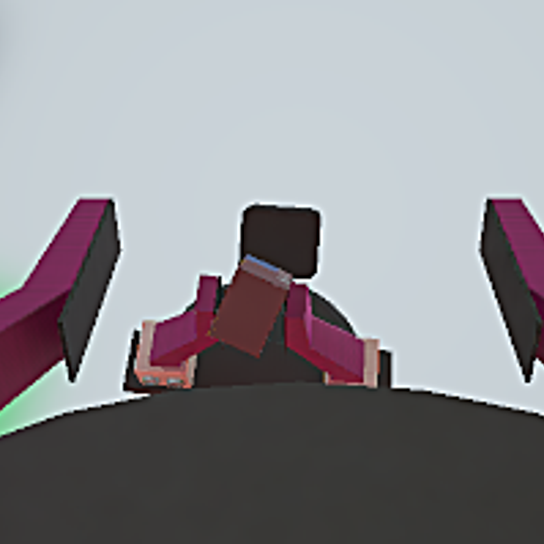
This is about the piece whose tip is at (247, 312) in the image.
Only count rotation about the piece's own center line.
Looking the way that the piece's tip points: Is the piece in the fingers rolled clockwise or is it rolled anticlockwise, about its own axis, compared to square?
anticlockwise

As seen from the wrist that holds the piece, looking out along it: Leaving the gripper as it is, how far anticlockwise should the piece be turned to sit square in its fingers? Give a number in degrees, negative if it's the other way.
-20

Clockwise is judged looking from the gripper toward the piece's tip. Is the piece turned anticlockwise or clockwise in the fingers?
anticlockwise

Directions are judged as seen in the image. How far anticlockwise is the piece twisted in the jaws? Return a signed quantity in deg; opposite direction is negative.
-20
